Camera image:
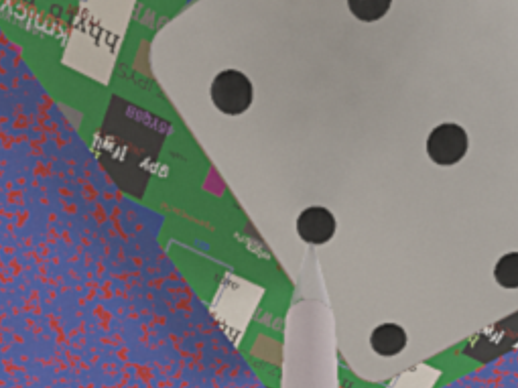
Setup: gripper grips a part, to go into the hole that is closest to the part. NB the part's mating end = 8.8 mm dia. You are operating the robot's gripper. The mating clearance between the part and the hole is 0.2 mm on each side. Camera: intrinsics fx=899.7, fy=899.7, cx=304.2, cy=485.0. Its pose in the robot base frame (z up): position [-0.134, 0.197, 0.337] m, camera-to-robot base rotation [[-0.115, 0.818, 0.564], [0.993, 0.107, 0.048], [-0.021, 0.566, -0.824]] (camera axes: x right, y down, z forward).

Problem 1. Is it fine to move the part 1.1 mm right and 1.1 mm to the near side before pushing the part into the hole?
Yes. It's already straight, so go ahead.
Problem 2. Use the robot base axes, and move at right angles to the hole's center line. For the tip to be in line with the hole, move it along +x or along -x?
-x
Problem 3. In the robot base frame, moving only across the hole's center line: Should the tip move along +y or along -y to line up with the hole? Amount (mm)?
+y, 1.0 mm
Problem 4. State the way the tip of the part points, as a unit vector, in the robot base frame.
[0.00, -0.01, -1.00]
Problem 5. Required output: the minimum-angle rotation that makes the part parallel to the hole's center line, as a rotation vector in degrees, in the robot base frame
[1, 0, 0]
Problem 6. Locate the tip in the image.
[310, 246]
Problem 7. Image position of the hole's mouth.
[316, 225]
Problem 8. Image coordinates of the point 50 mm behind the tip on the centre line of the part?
[309, 344]
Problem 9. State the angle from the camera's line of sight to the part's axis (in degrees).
19.6°
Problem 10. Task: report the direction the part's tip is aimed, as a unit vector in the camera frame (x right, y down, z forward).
[0.01, -0.57, 0.82]
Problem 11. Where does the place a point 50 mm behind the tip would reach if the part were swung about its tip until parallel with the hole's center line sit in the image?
[306, 344]
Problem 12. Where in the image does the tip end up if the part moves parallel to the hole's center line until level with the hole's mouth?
[311, 230]
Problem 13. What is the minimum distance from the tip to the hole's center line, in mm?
1.5 mm
